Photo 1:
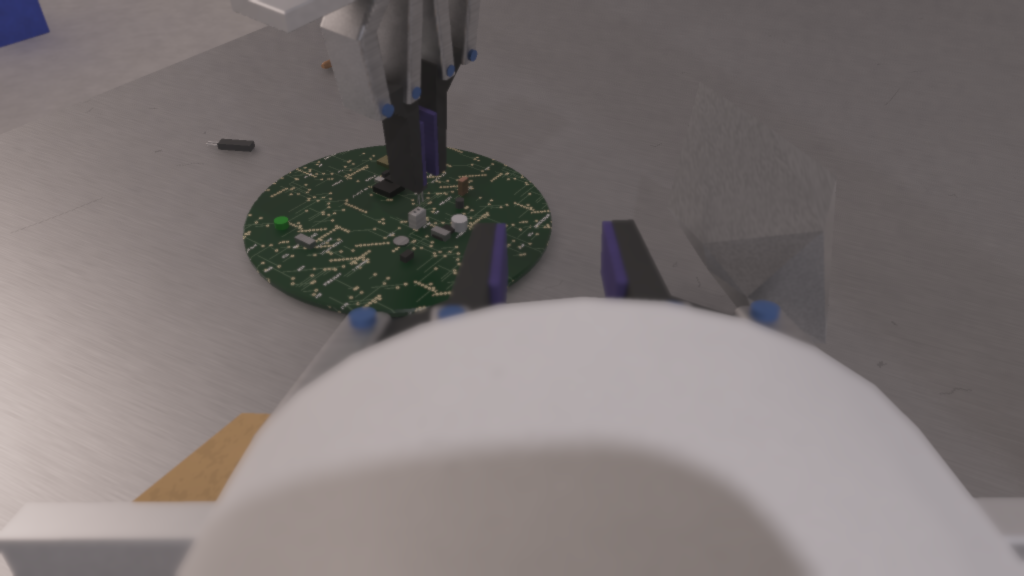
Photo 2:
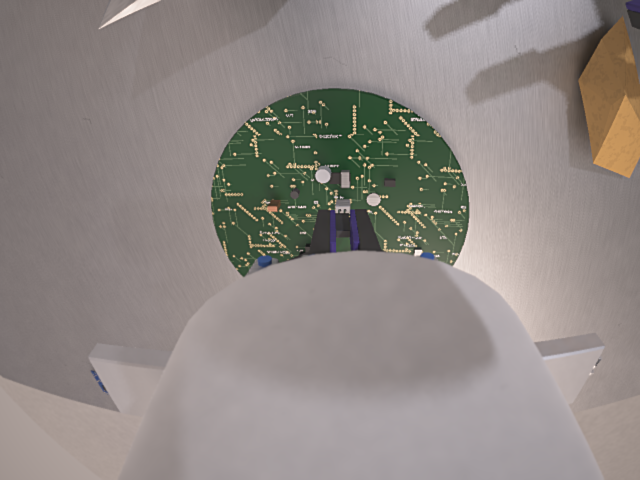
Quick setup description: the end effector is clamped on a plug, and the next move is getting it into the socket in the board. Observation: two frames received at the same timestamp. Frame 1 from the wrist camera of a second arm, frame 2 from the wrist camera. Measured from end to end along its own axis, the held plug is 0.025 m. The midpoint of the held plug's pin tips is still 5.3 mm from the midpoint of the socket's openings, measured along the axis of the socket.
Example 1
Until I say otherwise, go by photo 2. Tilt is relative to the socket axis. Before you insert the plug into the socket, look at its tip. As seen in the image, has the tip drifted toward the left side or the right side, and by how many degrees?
The left side, 5 degrees

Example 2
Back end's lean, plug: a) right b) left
a

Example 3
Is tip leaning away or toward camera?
away

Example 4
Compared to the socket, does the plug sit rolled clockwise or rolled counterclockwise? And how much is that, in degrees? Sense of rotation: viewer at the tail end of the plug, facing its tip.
Unclear from this view: somewhere between 17 degrees clockwise and 19 degrees counterclockwise. I'd look again from closer, or from another side.

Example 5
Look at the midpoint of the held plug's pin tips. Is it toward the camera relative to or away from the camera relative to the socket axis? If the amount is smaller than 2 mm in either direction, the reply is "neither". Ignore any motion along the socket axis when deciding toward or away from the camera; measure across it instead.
Toward

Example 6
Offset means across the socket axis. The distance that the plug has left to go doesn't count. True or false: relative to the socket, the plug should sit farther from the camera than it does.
True
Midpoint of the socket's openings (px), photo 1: (417, 210)
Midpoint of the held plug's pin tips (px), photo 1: (420, 202)
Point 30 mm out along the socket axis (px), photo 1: (413, 150)
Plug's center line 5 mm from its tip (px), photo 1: (420, 193)
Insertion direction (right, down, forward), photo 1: [-0.04, 0.79, 0.62]
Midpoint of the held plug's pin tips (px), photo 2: (341, 210)
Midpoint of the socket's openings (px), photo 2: (342, 210)
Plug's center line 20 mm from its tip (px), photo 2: (342, 228)
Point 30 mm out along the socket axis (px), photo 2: (336, 242)
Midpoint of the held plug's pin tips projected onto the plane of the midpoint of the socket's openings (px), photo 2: (342, 205)
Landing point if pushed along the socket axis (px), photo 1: (421, 212)

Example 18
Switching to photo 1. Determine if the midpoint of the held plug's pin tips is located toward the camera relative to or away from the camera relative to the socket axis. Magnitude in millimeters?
Toward, 1.7 mm

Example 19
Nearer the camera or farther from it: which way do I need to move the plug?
Farther from it.
